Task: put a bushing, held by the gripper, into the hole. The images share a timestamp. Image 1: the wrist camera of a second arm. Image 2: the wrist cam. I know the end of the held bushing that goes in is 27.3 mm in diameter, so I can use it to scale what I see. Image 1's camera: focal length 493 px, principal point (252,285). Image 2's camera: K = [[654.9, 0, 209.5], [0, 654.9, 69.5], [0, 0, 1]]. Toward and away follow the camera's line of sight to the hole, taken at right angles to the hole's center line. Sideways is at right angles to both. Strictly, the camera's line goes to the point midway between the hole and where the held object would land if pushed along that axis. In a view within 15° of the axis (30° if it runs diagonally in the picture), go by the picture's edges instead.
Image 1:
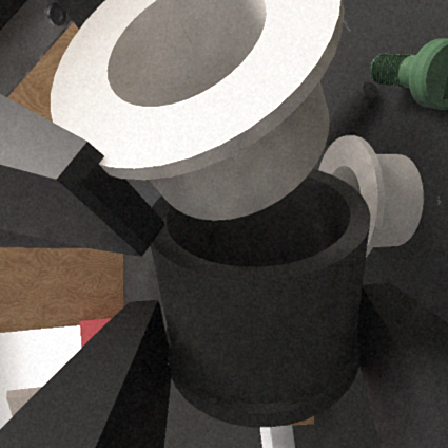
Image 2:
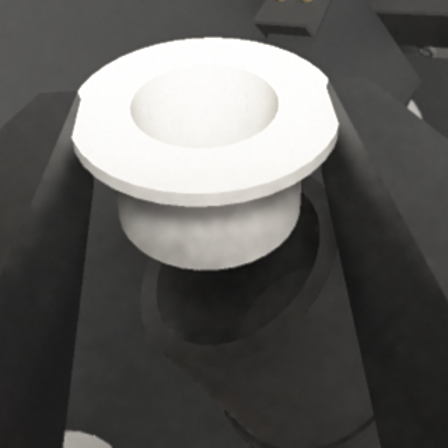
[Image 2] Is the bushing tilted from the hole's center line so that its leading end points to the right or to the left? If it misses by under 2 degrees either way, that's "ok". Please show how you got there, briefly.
Leading end at (209,199)
10 mm back along its center line: (206,147)
If it were straight, that would be at (173,157)
The difference has a component of 31.5 px to the right
At about 6.99 px/mm, that's 31.5 / 6.99 = 4.5 mm
Its rear end leans asin(4.5 / 10) = 27° that way, so its leading end points to the left
Final answer: left
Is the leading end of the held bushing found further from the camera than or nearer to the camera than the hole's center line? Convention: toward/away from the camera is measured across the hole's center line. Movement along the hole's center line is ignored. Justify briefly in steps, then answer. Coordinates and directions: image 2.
Image 2: leading end at (209,199), hole at (234,255)
Image 1: leading end at (237,140), hole at (257,211)
Let g be the gap along the axis, d the offset away from image 2's camera, and s the offset to the right in image 2
s ≈ 2.7 mm
In image 2 it looks 8.6 mm out along the axis: 0.74 g + 0.67 d - 0.01 s = 8.6
In image 1 it looks -2.6 mm across the axis (right is positive): 0.96 d - 0.27 s = -2.6
Solving: g = 13.4 mm, d = -1.9 mm
Final answer: nearer
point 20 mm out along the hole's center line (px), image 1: (252,89)
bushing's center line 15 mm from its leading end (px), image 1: (193,57)
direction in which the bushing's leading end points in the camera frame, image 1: [0.33, 0.42, 0.84]
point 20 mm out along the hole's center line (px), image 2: (167,178)
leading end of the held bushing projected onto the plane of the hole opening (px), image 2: (252,250)
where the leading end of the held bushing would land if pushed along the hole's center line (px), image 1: (242,218)
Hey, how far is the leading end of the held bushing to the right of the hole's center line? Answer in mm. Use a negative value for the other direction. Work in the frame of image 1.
-2.6
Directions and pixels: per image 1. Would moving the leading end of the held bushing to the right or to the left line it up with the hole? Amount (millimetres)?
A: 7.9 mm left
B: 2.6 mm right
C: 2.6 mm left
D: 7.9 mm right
B
